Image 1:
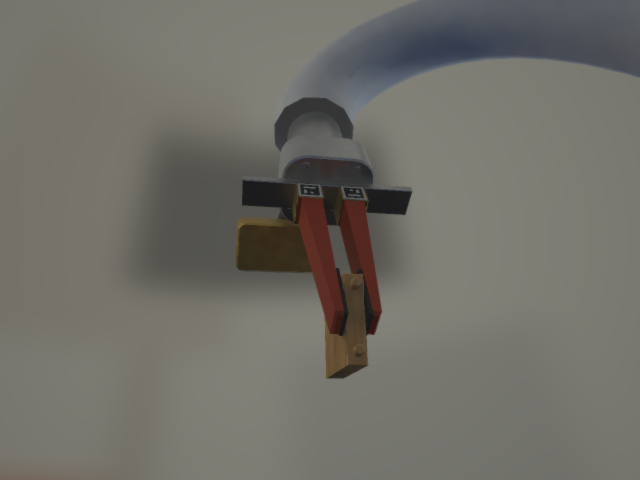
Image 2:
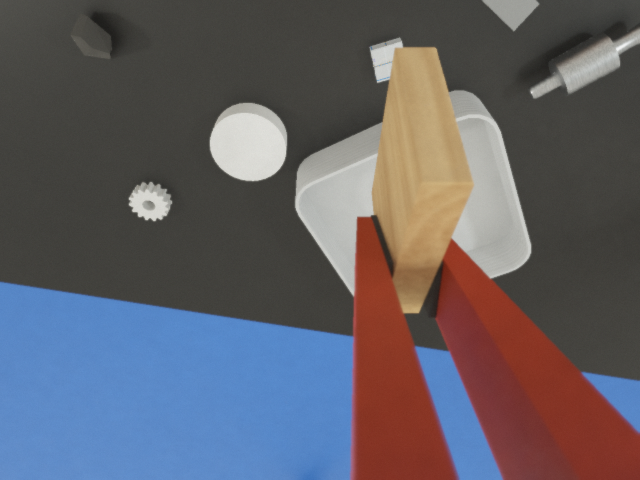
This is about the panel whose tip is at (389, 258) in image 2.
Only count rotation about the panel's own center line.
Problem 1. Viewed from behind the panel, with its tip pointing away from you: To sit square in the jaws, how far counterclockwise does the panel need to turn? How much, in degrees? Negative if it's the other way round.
0
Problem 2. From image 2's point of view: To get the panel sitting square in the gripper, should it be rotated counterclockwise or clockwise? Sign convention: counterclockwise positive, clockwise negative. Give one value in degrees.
0
